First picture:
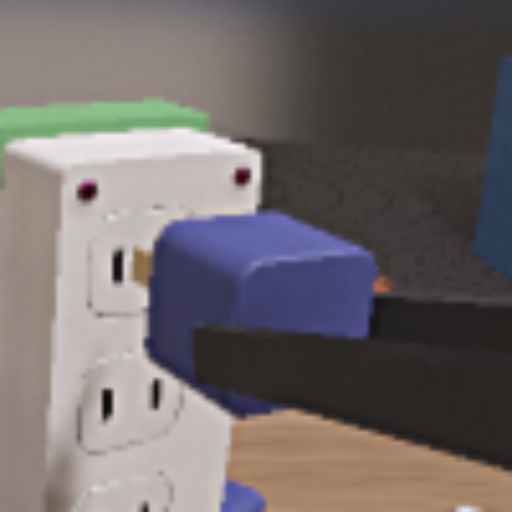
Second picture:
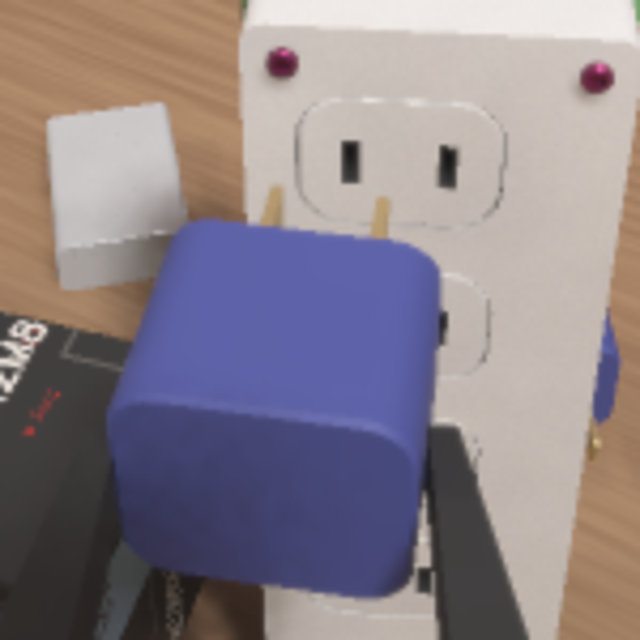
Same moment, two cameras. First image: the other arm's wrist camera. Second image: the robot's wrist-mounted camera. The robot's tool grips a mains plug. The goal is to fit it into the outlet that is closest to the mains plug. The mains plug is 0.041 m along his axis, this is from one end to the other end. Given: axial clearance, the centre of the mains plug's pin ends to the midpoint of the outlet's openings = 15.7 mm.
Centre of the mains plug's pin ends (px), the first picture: (163, 259)
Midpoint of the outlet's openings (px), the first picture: (143, 262)
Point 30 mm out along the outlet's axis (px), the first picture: (242, 309)
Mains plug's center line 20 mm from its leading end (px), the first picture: (226, 292)
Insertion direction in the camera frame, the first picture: [-0.50, -0.34, 0.79]
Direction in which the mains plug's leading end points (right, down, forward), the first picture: [-0.43, -0.35, 0.83]
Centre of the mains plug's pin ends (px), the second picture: (330, 209)
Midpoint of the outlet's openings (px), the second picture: (399, 165)
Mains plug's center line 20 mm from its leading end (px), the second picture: (301, 335)
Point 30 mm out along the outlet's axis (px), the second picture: (389, 340)
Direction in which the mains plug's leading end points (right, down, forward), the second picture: [0.16, -0.53, 0.83]
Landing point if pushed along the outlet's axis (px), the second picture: (340, 125)
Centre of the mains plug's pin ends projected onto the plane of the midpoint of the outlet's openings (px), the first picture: (114, 237)
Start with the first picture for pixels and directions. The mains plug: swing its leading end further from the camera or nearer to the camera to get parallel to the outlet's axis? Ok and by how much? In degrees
4 degrees nearer
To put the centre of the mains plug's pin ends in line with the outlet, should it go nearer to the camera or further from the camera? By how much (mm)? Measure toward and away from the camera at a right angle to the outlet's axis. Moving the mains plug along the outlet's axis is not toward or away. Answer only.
9.7 mm further
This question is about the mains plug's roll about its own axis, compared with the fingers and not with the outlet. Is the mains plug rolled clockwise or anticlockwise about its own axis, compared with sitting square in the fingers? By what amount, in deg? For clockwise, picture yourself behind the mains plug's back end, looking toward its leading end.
0 degrees
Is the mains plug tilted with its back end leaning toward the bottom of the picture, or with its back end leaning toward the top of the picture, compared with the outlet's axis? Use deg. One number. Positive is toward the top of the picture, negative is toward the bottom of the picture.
-2
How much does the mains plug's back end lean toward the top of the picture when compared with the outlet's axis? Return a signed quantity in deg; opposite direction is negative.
-2
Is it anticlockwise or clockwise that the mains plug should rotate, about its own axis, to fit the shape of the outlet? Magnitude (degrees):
0 degrees
